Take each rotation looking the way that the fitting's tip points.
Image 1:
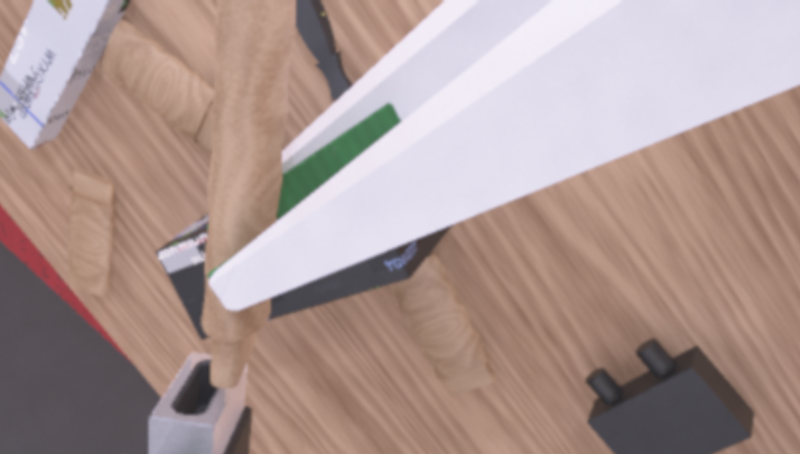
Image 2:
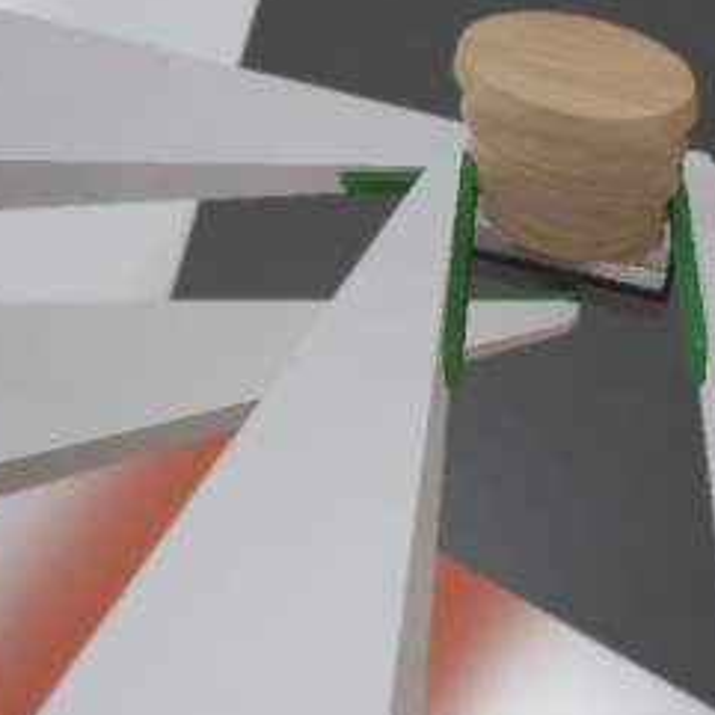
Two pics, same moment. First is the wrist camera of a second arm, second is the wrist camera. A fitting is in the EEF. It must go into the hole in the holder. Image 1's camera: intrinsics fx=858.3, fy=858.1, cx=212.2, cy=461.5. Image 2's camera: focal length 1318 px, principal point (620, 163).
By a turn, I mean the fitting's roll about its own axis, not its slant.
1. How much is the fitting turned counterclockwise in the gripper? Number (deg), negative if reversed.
-13
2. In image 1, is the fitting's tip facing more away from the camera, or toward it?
Away
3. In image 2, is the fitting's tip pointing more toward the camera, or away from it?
Away
